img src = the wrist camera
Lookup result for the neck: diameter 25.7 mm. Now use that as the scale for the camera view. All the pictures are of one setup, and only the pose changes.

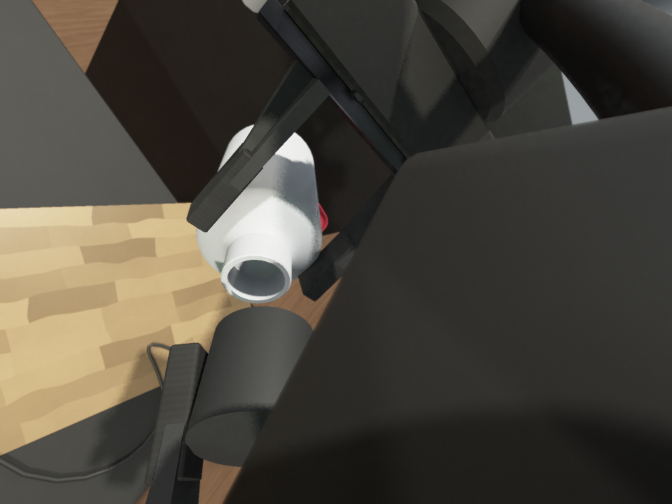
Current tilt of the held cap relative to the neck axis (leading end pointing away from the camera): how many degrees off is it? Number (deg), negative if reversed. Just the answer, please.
+1

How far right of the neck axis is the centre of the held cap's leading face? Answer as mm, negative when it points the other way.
+4.9

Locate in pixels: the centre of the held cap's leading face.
[265, 339]

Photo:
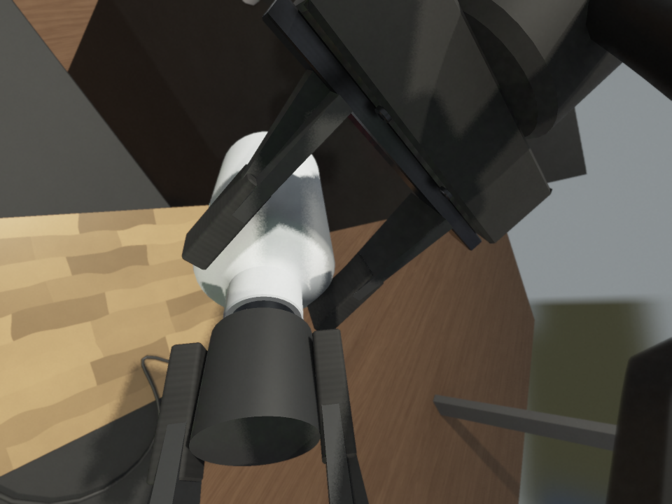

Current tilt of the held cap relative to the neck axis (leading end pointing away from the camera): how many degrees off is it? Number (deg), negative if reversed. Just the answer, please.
0

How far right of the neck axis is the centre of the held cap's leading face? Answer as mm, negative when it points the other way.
0.0

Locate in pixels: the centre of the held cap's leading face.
[262, 338]

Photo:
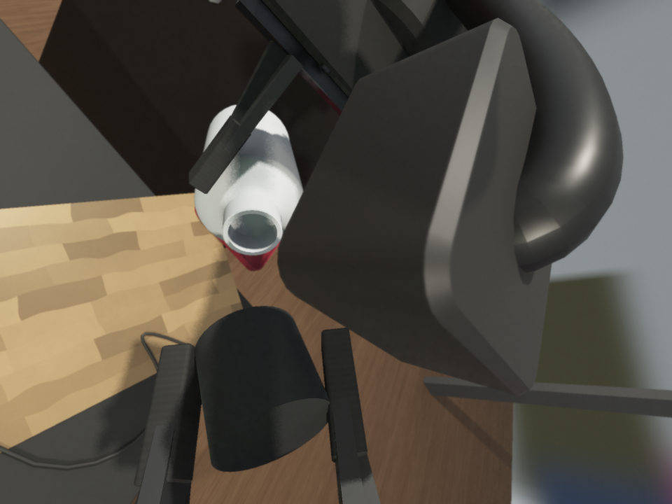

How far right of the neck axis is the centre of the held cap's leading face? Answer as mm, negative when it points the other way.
-2.6

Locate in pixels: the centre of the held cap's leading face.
[248, 340]

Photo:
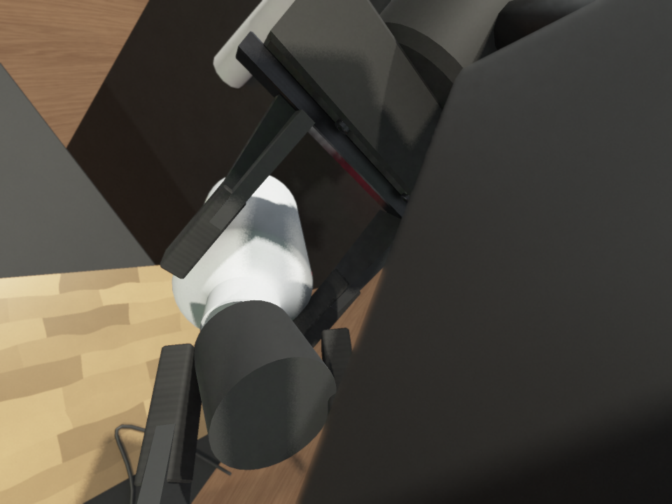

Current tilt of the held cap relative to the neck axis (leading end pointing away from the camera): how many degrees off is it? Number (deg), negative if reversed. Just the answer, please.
+12

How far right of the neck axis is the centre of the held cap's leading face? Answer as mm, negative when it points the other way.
+1.9

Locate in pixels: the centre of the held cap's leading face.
[246, 344]

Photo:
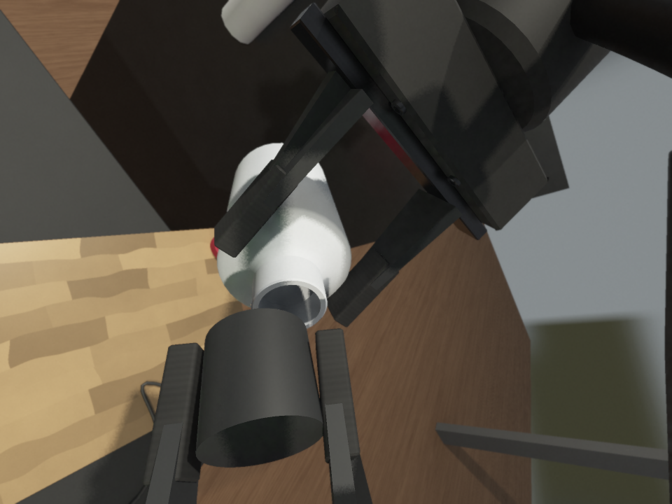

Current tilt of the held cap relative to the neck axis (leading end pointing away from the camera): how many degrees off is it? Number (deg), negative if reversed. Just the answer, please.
-7

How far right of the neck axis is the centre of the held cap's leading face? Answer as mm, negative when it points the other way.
-10.4

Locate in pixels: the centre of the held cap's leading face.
[257, 339]
